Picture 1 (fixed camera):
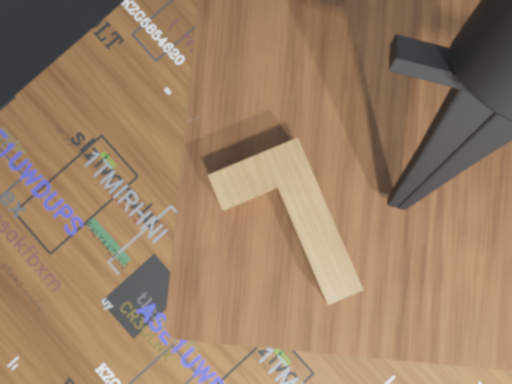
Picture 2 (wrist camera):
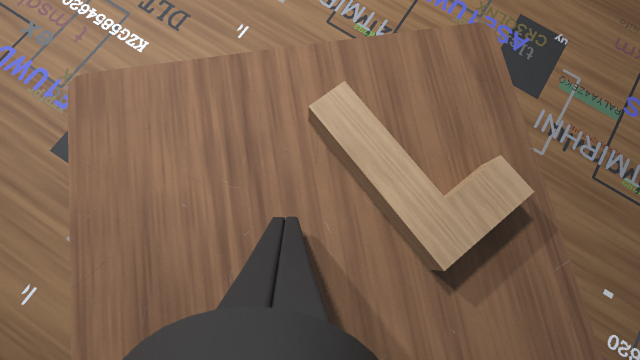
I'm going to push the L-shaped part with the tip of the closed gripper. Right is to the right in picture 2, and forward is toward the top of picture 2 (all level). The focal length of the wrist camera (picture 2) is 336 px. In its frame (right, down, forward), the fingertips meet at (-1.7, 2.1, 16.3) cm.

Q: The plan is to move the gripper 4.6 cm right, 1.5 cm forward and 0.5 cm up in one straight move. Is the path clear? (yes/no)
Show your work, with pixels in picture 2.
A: Path of the gripper's tip: (285, 223) to (379, 191)
Height above the table: 0.8 cm to 1.2 cm
After 4.1 cm, a finger hits the L-shaped part at (377, 191).
Answer: no

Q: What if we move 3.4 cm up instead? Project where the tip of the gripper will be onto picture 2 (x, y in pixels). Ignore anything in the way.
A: (280, 214)

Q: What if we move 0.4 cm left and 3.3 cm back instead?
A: (274, 294)
